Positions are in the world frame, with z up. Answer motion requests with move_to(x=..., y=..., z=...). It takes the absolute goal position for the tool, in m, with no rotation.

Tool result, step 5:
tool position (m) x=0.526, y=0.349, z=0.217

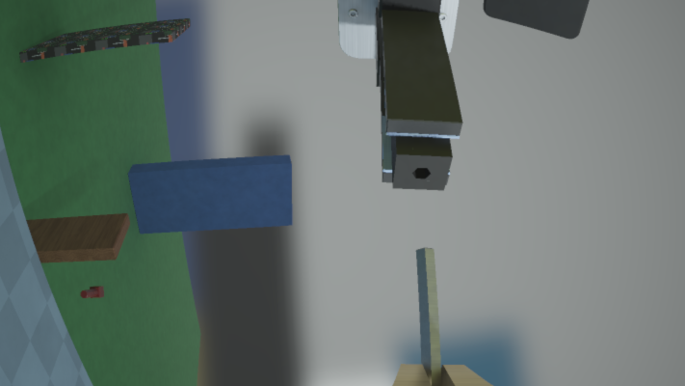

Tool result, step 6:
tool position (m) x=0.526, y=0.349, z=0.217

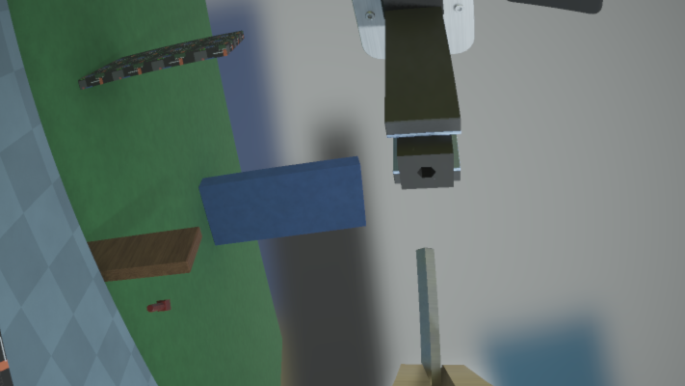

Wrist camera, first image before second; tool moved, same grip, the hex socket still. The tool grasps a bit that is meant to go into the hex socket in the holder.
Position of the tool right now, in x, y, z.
x=0.526, y=0.349, z=0.217
